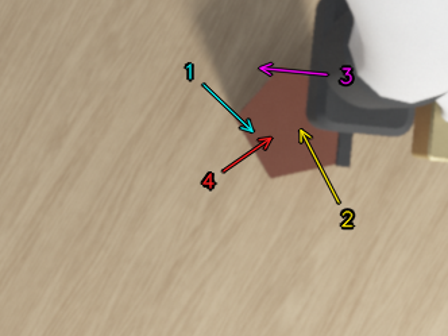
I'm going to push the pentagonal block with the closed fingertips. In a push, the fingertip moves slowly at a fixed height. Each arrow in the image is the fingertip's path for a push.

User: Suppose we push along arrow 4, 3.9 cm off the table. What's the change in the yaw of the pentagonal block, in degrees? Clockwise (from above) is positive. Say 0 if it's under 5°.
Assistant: 0
